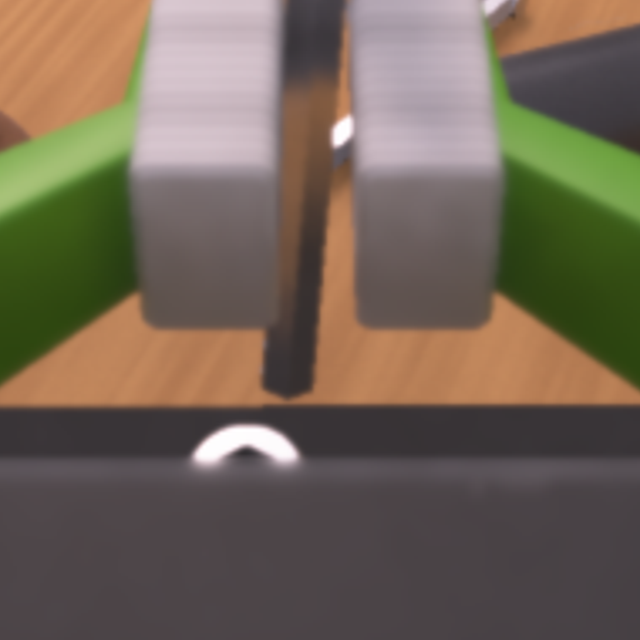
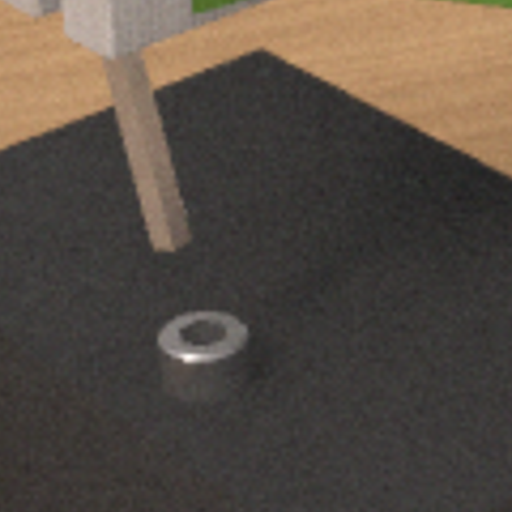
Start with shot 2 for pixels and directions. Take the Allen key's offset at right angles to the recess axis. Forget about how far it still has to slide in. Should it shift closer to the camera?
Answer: Yes

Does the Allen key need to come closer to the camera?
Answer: Yes.

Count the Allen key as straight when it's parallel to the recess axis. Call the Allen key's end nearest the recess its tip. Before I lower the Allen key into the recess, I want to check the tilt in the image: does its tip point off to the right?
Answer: Yes

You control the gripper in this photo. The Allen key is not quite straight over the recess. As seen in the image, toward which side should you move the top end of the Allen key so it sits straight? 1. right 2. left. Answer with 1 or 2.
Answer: 1

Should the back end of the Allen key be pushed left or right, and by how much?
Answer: Right, 9°

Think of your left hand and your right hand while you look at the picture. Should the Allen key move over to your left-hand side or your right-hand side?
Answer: It should move over to the right-hand side.
